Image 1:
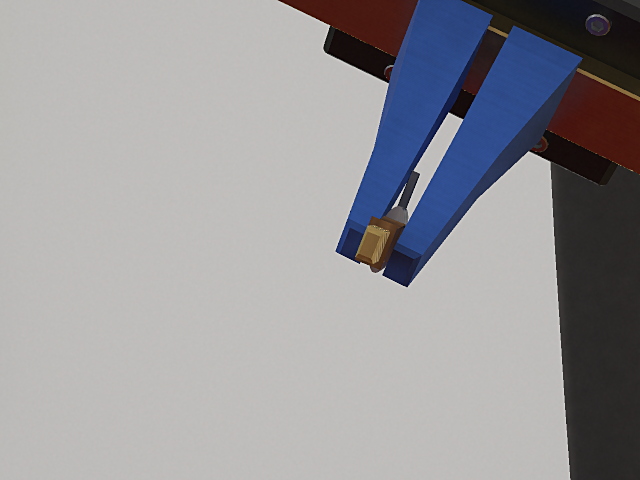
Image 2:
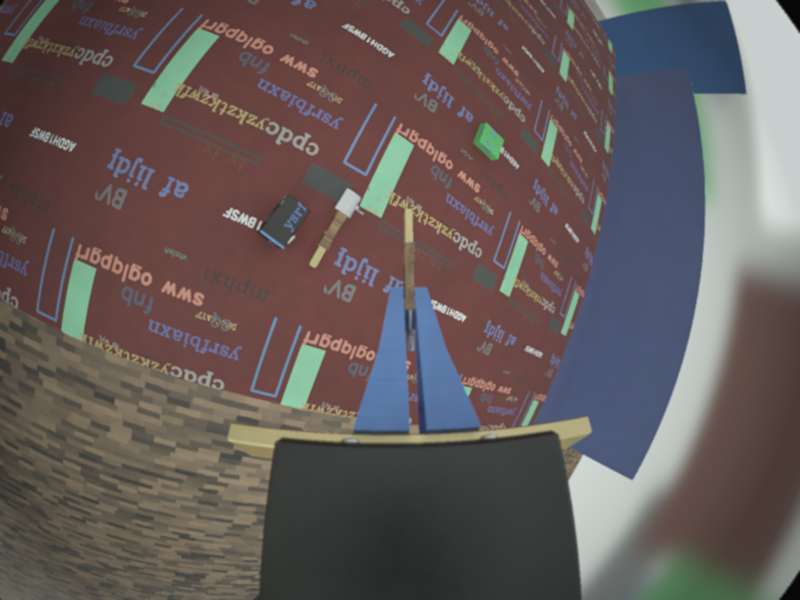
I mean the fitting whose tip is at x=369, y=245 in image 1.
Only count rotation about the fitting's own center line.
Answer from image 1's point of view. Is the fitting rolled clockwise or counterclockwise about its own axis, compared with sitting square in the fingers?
Counterclockwise
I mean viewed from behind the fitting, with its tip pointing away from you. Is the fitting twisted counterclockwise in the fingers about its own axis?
No
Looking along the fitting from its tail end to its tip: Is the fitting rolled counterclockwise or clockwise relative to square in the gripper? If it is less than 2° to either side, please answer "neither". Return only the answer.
Clockwise
